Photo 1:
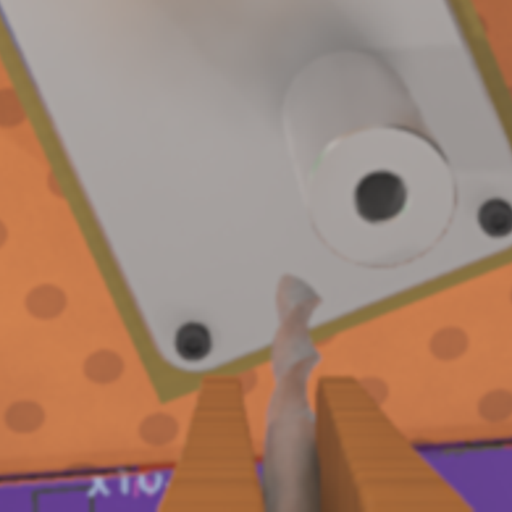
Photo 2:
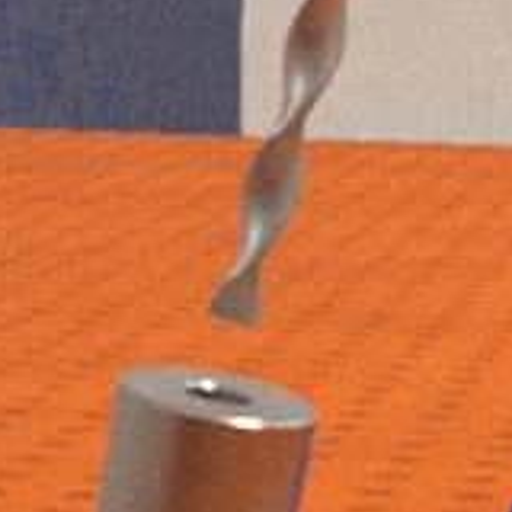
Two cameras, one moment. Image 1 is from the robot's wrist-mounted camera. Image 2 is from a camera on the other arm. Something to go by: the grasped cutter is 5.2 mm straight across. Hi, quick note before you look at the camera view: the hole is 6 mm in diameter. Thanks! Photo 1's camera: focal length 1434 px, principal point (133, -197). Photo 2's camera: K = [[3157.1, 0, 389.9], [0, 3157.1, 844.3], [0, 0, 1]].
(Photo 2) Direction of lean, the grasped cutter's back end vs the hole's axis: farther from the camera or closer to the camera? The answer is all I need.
Farther
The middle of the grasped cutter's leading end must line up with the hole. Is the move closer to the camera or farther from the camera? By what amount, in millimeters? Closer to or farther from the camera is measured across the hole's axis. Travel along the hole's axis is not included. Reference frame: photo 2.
13.7 mm closer
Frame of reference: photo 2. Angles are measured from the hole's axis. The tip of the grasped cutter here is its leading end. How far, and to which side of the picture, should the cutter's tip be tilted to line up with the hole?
6.4° to the right
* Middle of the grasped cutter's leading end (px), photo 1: (299, 289)
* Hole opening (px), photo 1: (381, 197)
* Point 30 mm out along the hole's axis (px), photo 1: (434, 326)
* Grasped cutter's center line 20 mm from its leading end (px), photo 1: (295, 377)
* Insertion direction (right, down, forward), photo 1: [0.00, -0.14, 0.99]
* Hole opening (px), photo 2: (218, 393)
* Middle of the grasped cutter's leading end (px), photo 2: (231, 320)
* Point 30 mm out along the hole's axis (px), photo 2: (281, 44)
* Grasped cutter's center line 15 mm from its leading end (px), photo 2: (280, 158)
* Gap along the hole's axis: 3.7 mm
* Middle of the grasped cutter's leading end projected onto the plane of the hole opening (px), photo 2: (224, 359)
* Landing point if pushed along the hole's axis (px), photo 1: (296, 274)
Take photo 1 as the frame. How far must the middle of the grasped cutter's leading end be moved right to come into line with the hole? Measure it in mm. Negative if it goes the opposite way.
12.3
